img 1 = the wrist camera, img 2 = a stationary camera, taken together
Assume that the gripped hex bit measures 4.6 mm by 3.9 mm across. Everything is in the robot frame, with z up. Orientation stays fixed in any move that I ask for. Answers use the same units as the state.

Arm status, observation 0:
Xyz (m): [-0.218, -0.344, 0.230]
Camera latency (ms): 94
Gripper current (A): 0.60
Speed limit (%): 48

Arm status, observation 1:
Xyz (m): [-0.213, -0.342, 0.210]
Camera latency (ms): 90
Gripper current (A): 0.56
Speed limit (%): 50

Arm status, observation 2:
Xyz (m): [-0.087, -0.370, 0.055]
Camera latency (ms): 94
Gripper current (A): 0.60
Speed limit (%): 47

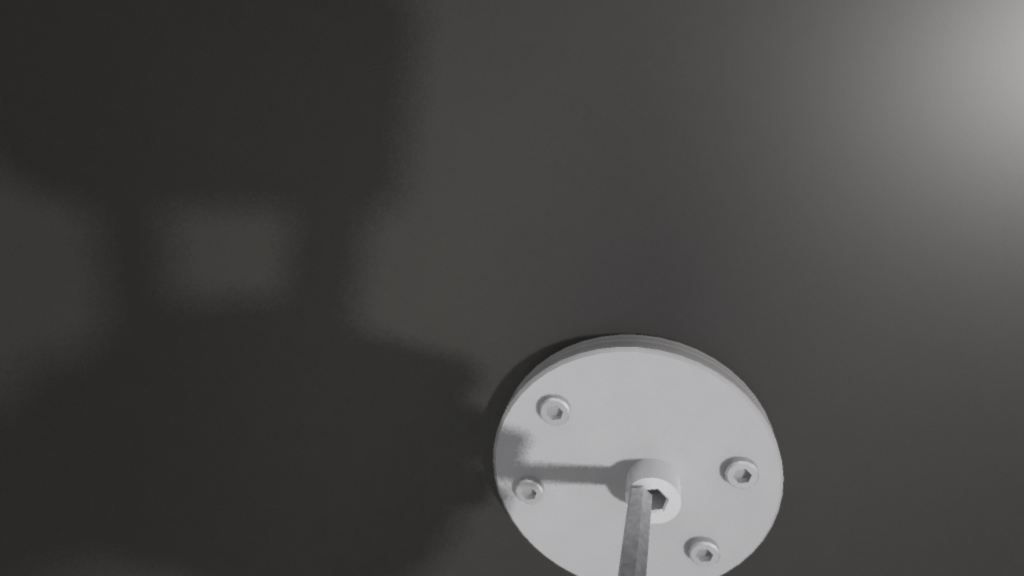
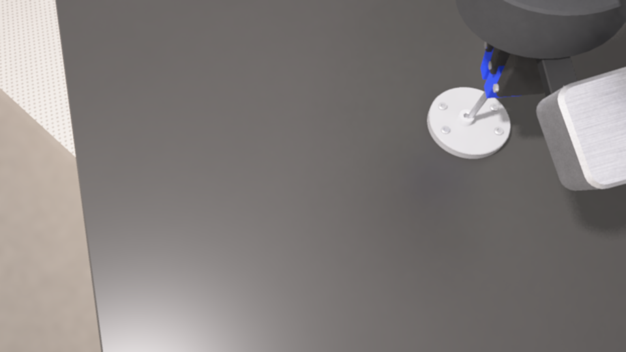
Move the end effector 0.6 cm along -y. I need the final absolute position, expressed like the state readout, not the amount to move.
[-0.087, -0.376, 0.055]
